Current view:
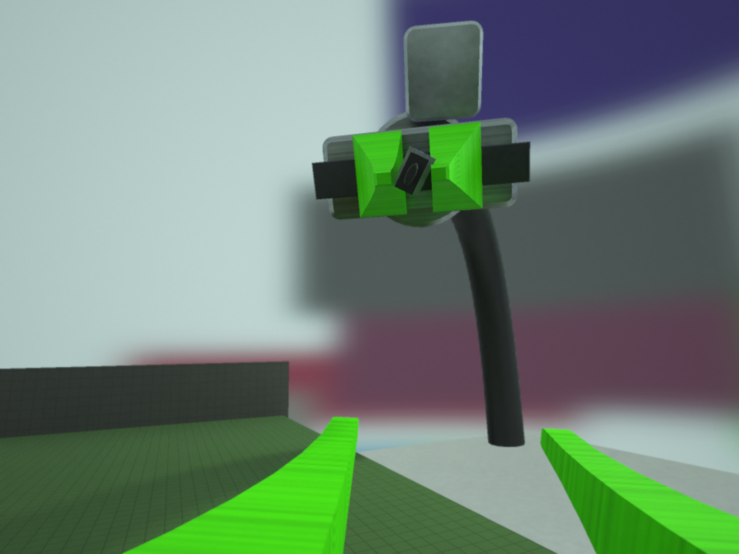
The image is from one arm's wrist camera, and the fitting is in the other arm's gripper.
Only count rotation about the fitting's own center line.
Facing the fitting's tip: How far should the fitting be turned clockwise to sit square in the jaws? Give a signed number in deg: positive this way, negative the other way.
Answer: -30.2
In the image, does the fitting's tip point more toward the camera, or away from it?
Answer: Toward
